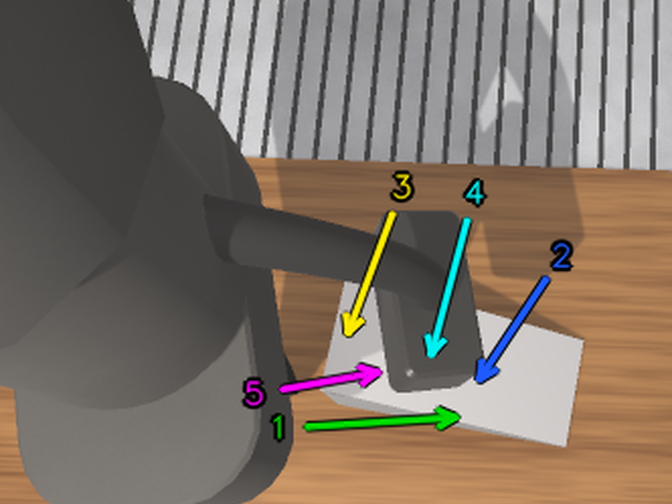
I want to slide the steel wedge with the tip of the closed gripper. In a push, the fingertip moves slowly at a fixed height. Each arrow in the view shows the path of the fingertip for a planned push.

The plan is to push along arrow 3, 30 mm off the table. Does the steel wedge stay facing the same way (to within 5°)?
No
